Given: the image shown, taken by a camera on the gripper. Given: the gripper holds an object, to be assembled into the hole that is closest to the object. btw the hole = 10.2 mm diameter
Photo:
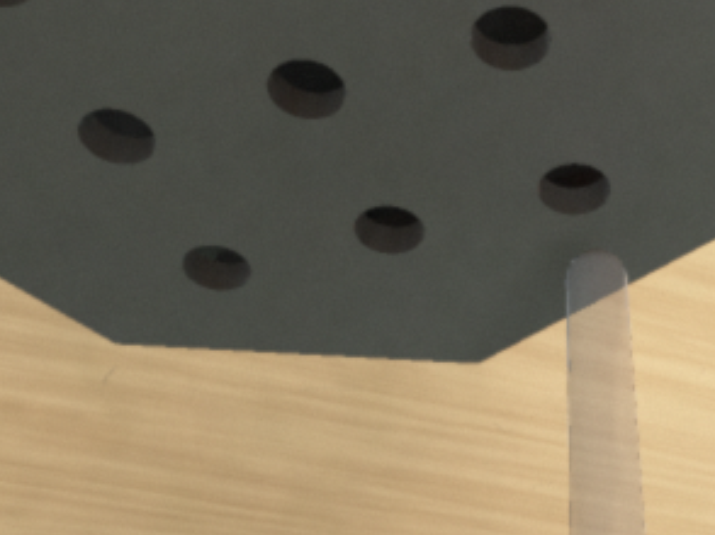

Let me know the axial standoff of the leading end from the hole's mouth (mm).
6.5 mm
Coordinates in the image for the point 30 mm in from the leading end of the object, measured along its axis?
(604, 455)
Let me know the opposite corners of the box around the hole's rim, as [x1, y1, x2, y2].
[537, 163, 610, 214]
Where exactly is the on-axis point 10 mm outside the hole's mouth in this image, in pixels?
(575, 244)
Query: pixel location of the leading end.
(595, 257)
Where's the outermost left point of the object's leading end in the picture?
(581, 257)
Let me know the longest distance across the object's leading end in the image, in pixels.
27 px
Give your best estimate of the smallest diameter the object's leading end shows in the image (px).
18 px
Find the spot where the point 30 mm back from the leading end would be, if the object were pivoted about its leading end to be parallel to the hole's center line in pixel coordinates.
(604, 455)
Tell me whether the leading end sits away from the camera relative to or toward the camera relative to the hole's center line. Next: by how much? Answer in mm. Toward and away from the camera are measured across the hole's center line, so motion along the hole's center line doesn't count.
Away, 6.8 mm
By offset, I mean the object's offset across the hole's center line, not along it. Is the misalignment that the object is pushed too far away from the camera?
Yes
